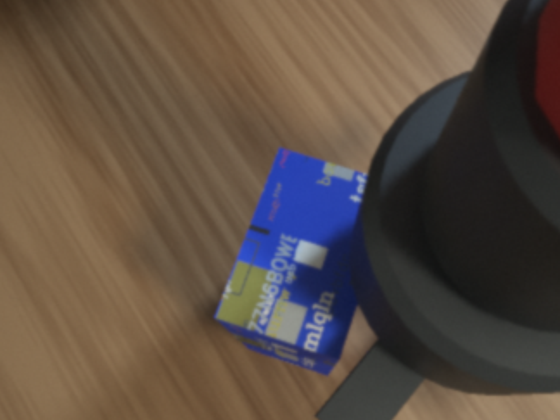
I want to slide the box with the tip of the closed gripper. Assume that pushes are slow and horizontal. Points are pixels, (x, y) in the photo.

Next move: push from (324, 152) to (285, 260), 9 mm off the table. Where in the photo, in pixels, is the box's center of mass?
(308, 282)

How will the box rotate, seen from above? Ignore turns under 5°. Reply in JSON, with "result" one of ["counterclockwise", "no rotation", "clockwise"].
{"result": "counterclockwise"}
